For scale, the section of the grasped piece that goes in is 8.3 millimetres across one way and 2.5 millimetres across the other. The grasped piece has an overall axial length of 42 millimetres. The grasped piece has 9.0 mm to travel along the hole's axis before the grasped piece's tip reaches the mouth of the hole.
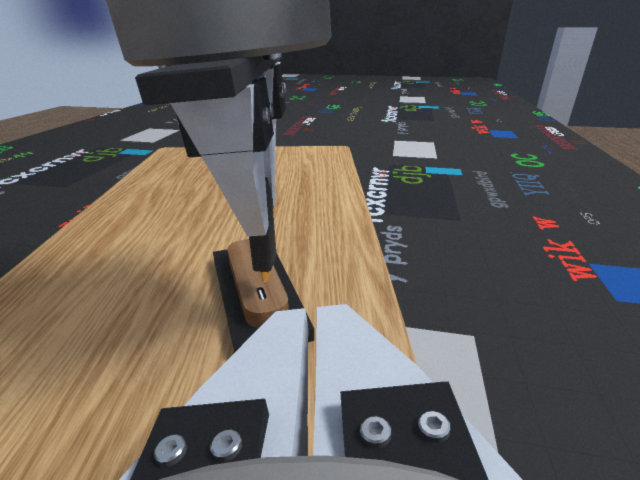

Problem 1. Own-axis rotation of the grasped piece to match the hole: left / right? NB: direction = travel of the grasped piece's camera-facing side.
right
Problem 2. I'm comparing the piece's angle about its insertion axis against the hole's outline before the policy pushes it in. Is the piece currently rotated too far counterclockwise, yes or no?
No.
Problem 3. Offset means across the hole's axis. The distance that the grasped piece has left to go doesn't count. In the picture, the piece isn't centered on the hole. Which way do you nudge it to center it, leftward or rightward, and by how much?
Leftward, 3 mm
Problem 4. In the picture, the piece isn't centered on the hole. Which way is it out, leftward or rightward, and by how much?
Rightward, 3 mm
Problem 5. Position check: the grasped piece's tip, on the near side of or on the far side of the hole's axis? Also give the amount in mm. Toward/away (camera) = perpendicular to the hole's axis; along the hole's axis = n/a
near side, 1 mm
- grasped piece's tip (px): (266, 276)
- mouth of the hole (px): (261, 293)
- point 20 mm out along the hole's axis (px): (257, 253)
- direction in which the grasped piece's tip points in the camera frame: [0.01, 0.86, 0.52]
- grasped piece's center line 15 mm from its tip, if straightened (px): (263, 245)
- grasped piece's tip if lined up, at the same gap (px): (259, 276)
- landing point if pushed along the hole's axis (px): (268, 293)
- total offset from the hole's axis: 3 mm
